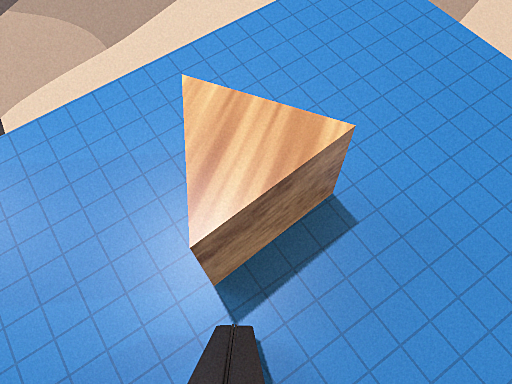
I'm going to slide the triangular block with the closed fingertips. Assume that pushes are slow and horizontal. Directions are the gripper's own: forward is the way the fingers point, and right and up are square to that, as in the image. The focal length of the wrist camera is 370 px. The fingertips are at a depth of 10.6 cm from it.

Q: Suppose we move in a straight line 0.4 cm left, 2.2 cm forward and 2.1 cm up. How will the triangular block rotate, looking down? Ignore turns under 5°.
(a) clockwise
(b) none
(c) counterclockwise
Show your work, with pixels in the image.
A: The push goes from (235, 330) to (226, 231).
In the image, it goes mostly up.
The center of mass is at (247, 178). Projected to the push's height, it's at (249, 196).
The push's line passes left of the center of mass.
Pushing up, left of the center of mass, turns it clockwise.
Answer: a
